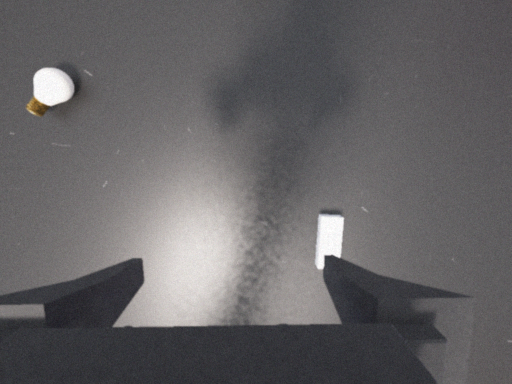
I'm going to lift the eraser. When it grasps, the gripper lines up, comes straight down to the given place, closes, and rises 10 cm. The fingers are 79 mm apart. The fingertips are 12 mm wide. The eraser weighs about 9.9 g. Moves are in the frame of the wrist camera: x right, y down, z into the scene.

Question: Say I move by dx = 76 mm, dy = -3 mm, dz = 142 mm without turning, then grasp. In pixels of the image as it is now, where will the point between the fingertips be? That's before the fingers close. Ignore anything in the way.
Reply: (322, 223)

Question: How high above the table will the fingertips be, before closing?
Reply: 5 mm

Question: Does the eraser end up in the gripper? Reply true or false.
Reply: true
